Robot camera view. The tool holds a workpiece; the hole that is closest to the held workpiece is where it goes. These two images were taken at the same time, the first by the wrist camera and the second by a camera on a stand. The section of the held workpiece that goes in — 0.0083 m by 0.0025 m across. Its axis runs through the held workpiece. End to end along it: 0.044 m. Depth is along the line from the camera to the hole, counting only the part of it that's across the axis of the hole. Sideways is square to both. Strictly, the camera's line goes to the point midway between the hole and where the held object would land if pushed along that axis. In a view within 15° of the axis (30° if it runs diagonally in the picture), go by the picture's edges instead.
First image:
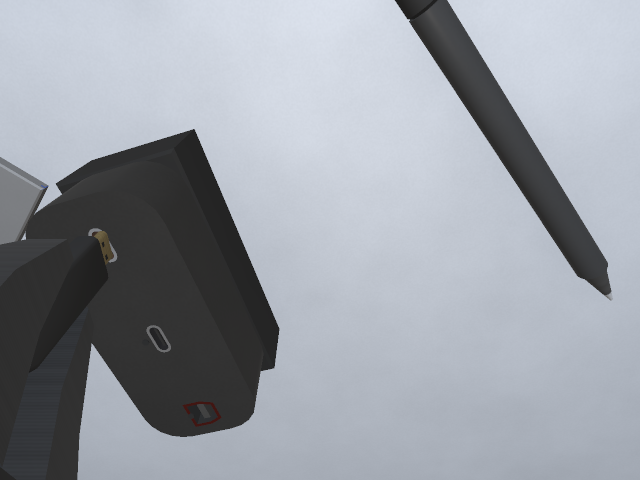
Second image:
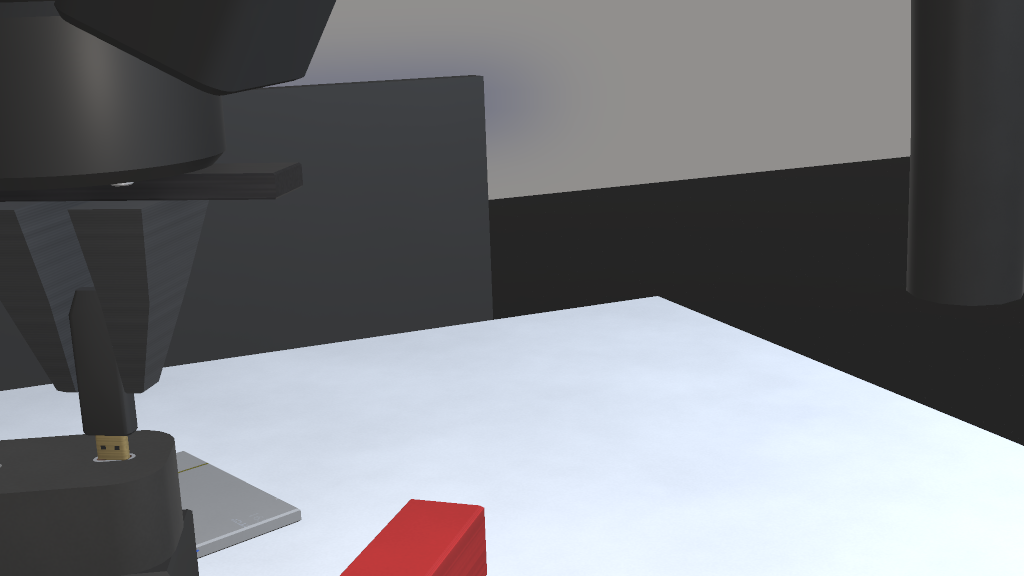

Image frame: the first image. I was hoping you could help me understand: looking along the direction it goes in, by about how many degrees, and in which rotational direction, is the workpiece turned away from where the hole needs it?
16.3° clockwise
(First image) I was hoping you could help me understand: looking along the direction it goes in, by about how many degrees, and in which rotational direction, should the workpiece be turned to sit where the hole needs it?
16.3° counterclockwise
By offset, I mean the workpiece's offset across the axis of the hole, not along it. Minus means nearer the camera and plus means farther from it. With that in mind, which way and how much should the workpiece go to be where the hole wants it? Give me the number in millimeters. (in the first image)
+0.8 mm
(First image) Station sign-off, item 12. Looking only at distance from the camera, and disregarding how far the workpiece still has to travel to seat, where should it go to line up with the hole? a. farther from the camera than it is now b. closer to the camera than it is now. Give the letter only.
a
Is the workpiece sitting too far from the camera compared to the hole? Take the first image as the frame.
No
